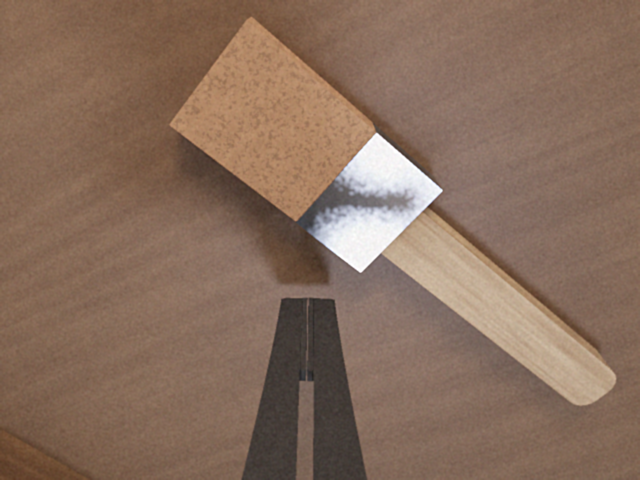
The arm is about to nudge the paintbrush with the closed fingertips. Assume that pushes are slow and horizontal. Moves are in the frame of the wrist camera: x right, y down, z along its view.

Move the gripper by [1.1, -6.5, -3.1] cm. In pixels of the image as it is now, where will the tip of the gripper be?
[344, 75]

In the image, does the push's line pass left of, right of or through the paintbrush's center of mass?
Left of it

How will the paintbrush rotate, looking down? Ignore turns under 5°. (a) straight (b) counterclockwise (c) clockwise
c

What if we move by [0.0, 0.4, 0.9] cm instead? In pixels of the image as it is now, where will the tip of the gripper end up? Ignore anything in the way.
[308, 310]

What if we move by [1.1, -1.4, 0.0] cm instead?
[342, 261]

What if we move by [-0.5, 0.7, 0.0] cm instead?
[292, 323]
